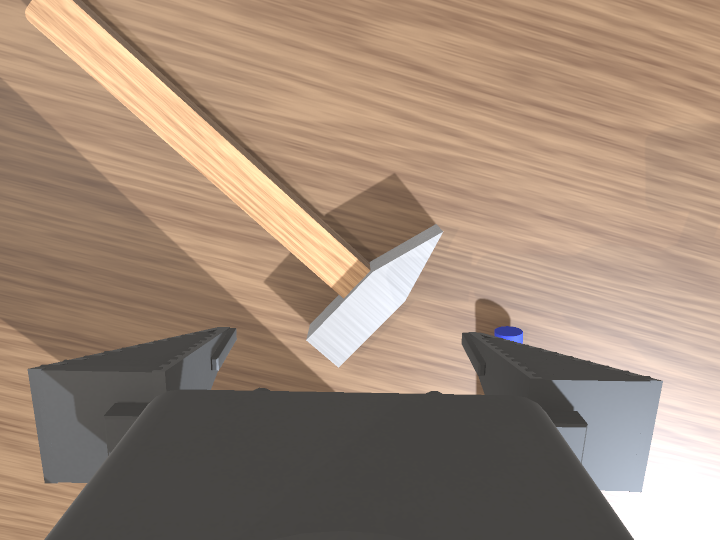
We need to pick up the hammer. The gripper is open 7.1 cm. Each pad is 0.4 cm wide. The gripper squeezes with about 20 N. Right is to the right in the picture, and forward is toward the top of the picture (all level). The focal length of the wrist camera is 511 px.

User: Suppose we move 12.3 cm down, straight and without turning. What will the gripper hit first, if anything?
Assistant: The hammer

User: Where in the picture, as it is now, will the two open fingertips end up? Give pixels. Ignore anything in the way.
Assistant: (286, 249) and (416, 252)

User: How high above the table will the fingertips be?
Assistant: 1.2 cm

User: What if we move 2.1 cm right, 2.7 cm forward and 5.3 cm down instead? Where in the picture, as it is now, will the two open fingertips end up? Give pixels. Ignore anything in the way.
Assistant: (315, 220) and (491, 225)

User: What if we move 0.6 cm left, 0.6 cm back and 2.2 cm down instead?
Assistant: (234, 327) and (431, 331)
